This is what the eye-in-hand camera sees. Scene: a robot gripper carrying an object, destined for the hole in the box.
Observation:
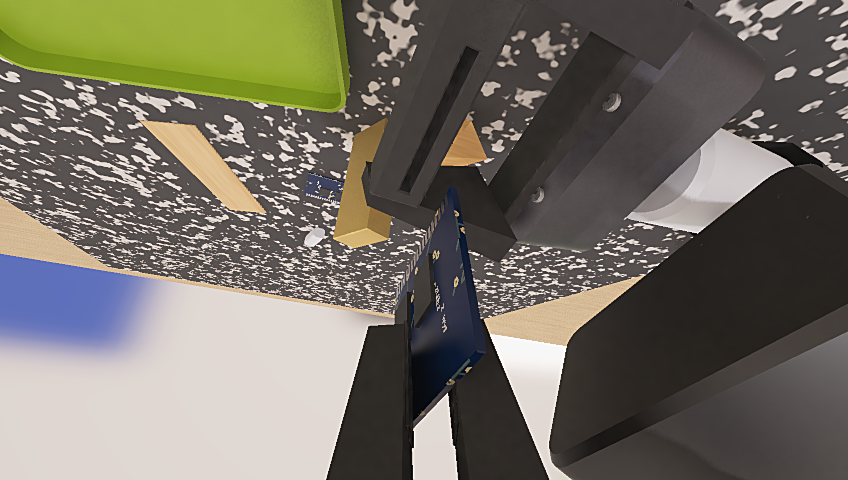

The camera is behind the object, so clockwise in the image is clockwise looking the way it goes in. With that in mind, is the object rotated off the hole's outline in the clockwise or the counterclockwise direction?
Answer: It's rotated off in the counterclockwise direction.

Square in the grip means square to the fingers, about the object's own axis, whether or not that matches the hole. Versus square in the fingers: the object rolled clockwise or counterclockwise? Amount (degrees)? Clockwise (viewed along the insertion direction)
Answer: clockwise, 24°

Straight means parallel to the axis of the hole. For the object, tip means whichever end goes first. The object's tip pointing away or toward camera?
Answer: away

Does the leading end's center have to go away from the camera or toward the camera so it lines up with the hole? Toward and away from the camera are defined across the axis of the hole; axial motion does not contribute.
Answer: toward

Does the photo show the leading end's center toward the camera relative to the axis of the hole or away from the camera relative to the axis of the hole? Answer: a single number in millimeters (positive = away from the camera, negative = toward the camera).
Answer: 21.5

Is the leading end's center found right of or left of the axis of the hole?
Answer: left

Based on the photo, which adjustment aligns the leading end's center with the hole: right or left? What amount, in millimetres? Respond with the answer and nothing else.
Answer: right, 6.4 mm

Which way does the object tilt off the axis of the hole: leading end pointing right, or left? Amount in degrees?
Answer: right, 1°

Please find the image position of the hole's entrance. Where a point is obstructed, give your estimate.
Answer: (433, 131)

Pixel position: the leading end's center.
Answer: (421, 246)

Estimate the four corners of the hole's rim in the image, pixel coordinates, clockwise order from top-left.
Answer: (466, 46), (479, 52), (409, 194), (399, 190)

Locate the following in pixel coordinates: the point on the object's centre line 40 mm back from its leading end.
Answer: (429, 407)

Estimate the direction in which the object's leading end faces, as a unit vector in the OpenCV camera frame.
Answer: [-0.04, -0.68, 0.73]

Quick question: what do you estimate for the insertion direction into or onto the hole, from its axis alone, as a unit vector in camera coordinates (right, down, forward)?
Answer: [-0.06, -0.70, 0.71]

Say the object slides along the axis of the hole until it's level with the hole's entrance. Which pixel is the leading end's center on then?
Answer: (418, 202)
